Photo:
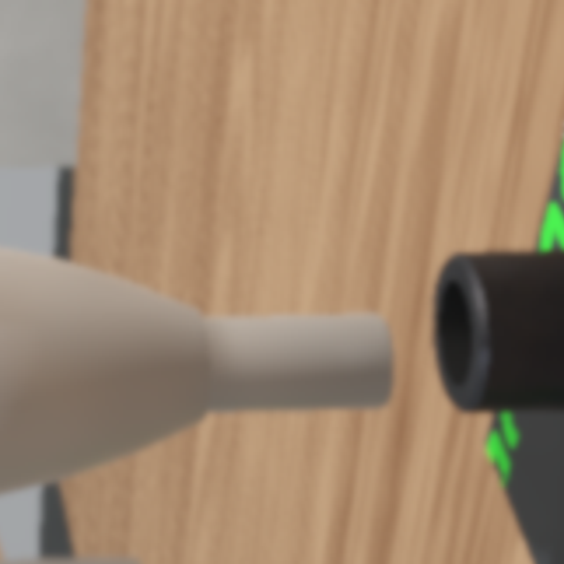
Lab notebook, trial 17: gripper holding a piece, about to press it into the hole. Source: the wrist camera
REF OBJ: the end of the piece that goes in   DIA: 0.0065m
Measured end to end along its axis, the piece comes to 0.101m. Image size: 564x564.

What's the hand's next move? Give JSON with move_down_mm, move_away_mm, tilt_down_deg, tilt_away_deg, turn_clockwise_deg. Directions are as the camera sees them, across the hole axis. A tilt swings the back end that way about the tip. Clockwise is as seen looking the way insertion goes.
{"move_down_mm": -1.8, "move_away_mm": 1.3, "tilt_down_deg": 0, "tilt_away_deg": 0, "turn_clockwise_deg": 0}
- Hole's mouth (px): [455, 333]
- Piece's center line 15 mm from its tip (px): [161, 366]
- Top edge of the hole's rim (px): [452, 279]
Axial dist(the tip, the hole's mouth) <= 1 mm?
No
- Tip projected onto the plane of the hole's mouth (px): [462, 359]
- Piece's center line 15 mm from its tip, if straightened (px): [161, 367]
